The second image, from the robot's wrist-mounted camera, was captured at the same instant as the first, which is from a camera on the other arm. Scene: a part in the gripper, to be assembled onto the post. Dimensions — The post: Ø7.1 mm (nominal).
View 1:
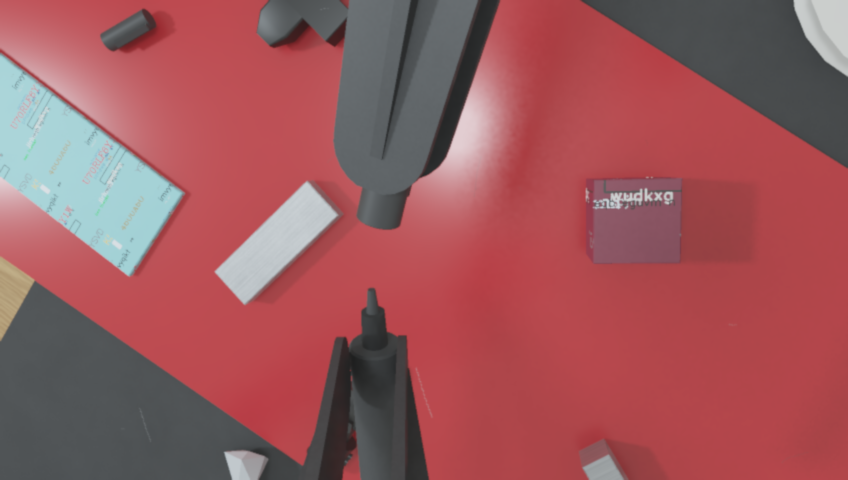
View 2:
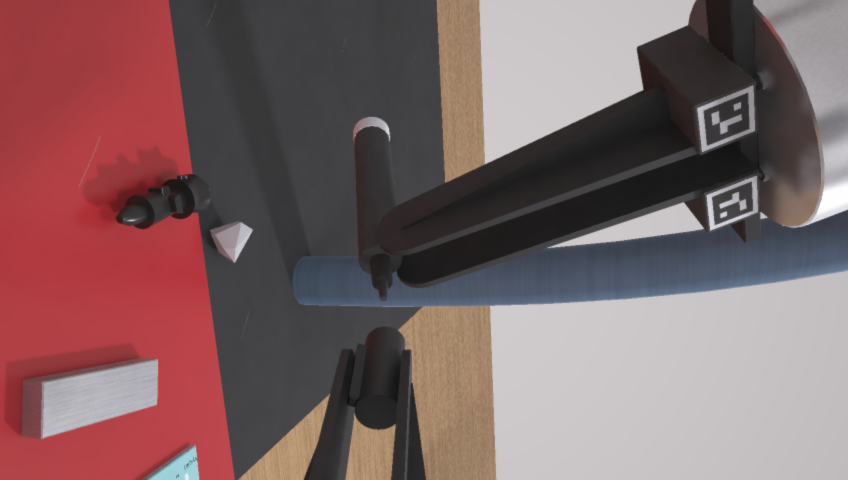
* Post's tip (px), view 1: x=371, y=289
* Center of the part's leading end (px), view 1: x=378, y=220
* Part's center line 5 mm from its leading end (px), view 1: x=382, y=201
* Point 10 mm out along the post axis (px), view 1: x=369, y=254
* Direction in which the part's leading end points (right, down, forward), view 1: [-0.24, 0.89, 0.40]
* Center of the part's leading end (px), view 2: x=385, y=342
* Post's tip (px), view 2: x=383, y=298
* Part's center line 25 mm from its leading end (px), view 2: x=378, y=403
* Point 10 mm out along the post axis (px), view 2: x=385, y=323
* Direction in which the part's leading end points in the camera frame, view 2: [0.02, -0.47, 0.88]
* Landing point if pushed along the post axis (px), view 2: x=382, y=292
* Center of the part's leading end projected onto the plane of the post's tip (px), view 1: x=382, y=290
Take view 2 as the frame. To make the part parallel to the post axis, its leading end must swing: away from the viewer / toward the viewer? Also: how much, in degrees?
Toward, 13.6°
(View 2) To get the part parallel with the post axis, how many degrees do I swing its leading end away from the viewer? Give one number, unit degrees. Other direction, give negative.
-13.6
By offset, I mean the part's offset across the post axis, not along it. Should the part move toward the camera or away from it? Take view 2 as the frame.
away
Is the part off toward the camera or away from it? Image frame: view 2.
toward
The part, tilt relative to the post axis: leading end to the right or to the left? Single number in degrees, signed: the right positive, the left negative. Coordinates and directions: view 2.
6.4
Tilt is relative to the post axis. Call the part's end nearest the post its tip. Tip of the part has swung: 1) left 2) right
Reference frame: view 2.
2
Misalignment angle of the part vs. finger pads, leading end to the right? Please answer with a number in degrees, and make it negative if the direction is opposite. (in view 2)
0.0
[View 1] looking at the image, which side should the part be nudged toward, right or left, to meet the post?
left
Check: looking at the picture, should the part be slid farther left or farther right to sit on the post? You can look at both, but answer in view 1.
Farther left
